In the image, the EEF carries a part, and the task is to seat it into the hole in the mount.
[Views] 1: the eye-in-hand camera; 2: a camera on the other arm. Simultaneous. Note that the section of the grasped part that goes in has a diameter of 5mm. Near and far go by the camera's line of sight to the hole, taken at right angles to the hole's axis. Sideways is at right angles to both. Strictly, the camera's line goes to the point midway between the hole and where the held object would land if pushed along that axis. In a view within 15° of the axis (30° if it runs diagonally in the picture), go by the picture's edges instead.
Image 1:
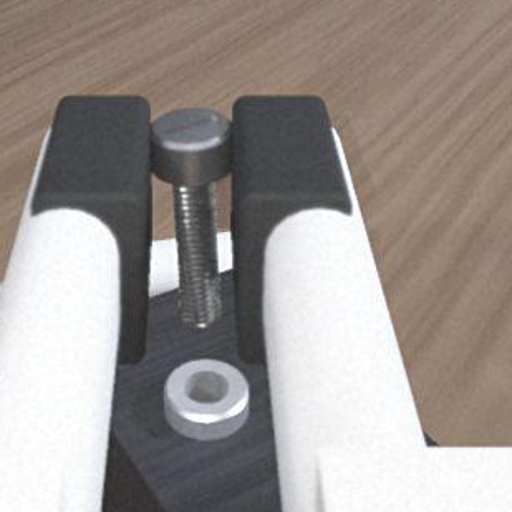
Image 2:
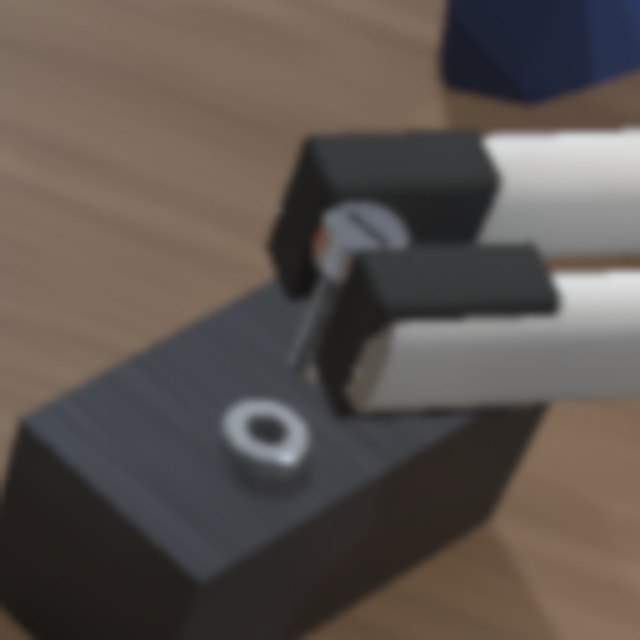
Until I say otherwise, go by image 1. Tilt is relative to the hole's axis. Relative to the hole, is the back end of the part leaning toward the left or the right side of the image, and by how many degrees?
Toward the left side, 3 degrees
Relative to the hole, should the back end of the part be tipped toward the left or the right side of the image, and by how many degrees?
Toward the right side, 3 degrees
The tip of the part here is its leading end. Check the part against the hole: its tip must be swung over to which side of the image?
Left
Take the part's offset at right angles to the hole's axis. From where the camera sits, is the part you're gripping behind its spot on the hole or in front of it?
In front
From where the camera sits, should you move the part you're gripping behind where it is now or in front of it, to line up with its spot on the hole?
Behind
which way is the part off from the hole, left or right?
left
